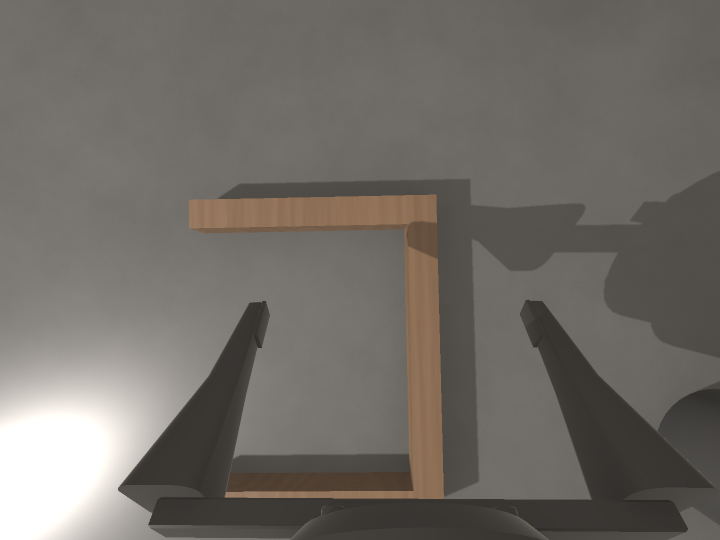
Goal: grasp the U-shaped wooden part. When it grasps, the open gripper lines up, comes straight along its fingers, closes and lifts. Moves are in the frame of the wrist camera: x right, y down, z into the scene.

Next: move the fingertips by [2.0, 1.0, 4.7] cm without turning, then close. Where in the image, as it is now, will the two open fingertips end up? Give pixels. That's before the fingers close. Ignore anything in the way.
[333, 317] and [520, 316]

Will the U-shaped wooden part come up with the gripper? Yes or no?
Yes

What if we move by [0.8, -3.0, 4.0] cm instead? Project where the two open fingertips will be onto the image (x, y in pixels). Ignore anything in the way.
[305, 236] and [500, 235]

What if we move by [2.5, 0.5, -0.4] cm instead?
[333, 323] and [597, 322]
